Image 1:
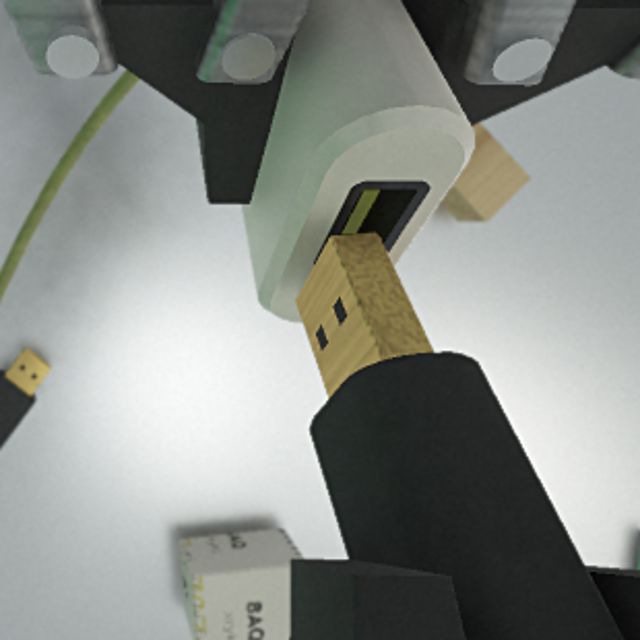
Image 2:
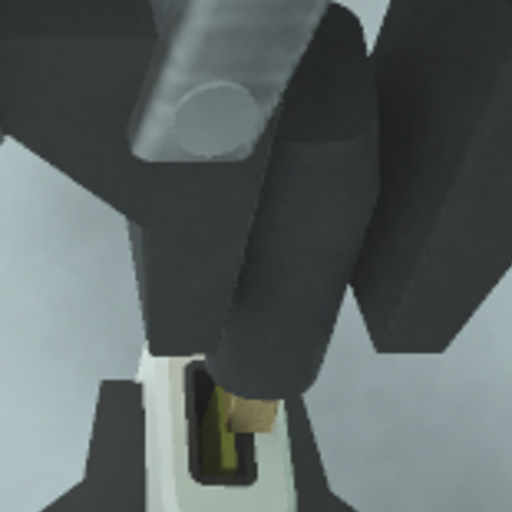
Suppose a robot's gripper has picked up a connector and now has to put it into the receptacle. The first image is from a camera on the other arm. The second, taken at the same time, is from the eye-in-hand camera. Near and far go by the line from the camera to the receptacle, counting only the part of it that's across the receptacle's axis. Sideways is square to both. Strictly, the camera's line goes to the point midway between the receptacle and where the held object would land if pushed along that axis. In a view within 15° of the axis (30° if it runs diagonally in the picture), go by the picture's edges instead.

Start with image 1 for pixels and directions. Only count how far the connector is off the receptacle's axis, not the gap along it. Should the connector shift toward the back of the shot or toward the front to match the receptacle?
Toward the front
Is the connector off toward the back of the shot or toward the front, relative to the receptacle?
Toward the back
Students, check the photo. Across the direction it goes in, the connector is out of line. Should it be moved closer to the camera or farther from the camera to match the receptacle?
Closer
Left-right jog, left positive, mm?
-3.9 mm
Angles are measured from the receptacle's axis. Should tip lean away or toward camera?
away
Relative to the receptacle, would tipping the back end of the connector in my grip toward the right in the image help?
No
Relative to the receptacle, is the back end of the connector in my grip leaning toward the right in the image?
Yes
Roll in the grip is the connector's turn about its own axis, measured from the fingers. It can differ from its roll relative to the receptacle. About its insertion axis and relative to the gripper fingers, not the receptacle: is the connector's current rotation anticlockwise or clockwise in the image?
clockwise
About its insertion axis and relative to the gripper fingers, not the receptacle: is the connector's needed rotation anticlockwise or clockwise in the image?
anticlockwise
